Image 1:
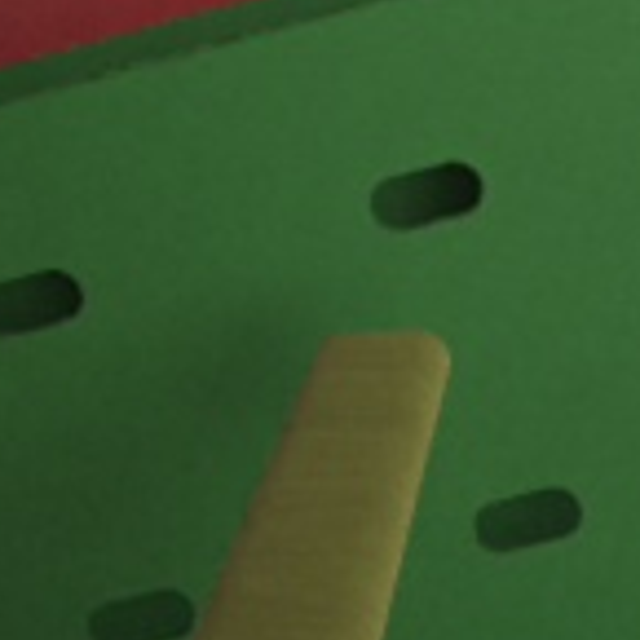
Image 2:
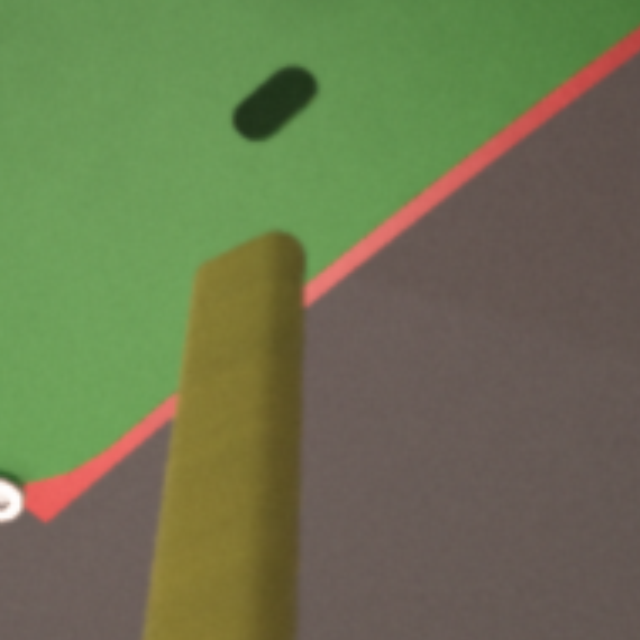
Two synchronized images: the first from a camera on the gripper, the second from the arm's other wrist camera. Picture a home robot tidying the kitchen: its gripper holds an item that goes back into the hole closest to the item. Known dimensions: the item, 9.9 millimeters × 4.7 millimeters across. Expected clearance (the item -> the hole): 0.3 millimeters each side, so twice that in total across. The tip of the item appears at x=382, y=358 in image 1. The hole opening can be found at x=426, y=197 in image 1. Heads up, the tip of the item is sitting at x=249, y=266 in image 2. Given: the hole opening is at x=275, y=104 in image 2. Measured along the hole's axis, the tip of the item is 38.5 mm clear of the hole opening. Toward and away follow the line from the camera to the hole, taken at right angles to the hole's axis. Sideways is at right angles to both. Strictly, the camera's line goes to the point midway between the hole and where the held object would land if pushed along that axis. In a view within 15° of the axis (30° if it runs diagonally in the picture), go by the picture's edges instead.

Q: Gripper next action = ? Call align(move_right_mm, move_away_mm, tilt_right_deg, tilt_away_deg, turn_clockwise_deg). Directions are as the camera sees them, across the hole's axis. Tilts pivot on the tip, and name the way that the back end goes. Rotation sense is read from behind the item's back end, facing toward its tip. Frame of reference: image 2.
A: align(1.2, 1.0, 0, 0, -15)

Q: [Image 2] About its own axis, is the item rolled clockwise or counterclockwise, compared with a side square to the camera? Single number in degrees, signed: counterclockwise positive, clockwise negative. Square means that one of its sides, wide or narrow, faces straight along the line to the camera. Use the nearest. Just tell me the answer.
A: +34
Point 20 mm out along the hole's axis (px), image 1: x=402, y=263
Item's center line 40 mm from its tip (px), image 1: x=298, y=603
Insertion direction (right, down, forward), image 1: [-0.03, -0.23, 0.97]
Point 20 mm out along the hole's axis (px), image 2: x=269, y=183
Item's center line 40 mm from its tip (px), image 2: x=224, y=575
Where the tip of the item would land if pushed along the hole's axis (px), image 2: x=263, y=94
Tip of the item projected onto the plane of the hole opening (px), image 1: x=432, y=213
